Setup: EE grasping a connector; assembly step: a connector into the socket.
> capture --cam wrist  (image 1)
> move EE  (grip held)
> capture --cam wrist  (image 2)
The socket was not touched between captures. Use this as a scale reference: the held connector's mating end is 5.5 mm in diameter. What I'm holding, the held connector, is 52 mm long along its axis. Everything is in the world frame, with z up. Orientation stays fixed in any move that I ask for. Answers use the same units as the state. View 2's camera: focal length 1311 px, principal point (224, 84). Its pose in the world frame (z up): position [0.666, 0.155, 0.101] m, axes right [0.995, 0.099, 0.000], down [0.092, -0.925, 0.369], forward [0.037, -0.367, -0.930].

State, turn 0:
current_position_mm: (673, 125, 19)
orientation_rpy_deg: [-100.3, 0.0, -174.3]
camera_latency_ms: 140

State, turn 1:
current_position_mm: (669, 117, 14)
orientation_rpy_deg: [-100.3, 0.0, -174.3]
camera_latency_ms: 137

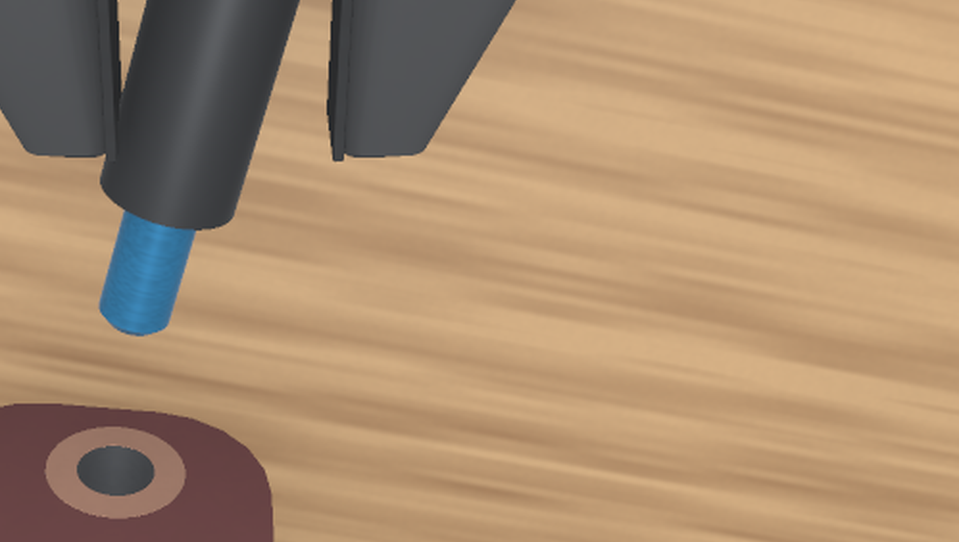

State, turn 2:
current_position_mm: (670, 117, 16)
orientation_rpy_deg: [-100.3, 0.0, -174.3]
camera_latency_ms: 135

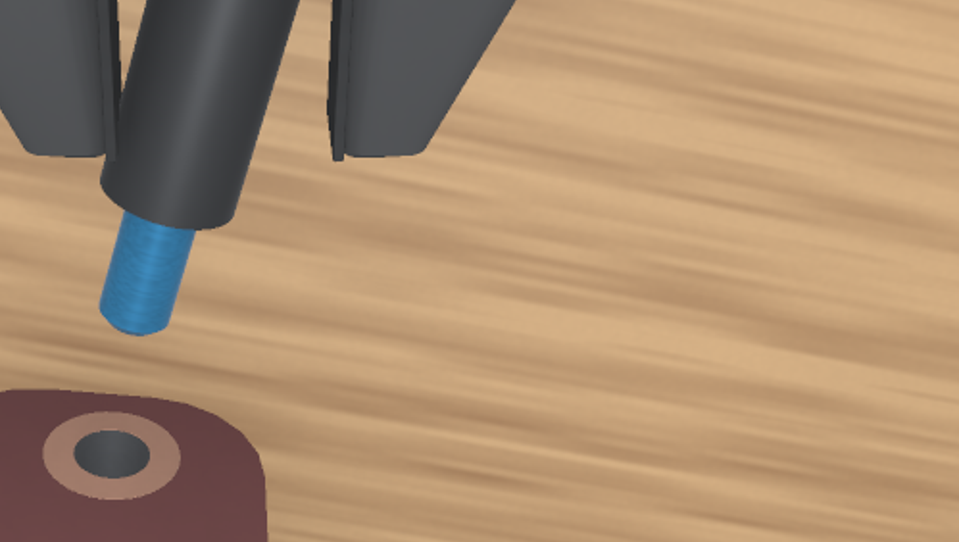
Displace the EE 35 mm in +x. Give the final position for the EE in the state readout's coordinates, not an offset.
(705, 117, 16)
